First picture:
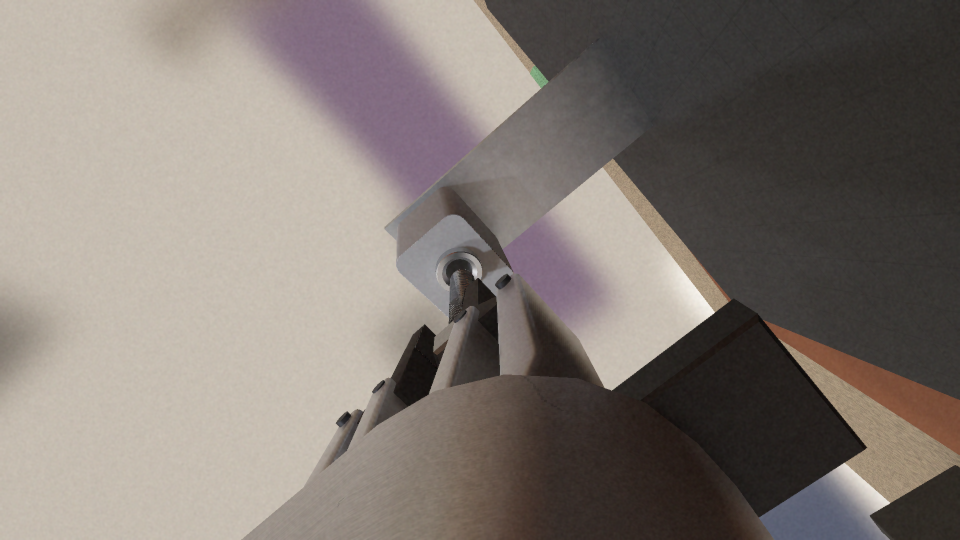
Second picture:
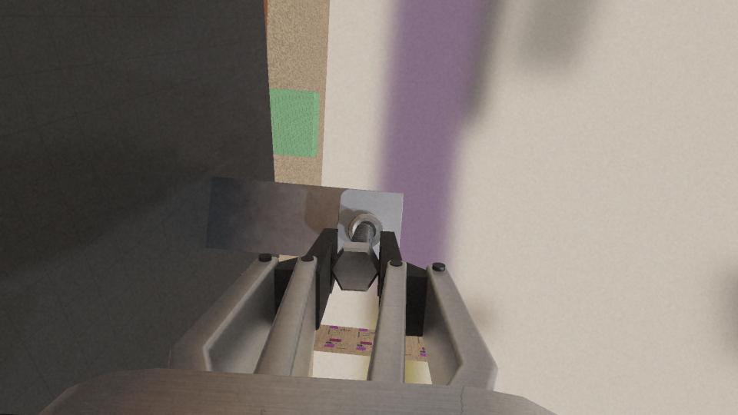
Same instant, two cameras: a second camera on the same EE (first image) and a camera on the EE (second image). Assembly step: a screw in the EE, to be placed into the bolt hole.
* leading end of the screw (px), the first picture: (462, 280)
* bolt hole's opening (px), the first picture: (459, 273)
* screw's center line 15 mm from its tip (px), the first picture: (462, 292)
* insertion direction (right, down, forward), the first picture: [-0.15, -0.43, 0.89]
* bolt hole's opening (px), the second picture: (365, 231)
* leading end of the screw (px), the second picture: (364, 232)
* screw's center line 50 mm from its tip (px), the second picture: (358, 254)
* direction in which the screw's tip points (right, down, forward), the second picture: [0.03, -0.14, 0.99]
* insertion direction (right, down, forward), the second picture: [0.02, 0.01, 1.00]
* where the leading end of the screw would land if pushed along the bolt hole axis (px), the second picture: (364, 231)
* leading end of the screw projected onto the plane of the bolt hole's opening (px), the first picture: (460, 271)

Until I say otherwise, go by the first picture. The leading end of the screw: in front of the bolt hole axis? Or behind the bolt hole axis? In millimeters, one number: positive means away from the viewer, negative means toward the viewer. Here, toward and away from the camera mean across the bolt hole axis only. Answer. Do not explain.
-1

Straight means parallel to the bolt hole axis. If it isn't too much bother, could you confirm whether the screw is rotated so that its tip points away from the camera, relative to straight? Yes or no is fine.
Yes

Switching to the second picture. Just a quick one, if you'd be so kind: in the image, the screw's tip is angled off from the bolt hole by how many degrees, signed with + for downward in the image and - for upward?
-9°

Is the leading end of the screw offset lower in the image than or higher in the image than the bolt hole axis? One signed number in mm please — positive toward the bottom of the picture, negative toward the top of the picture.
0
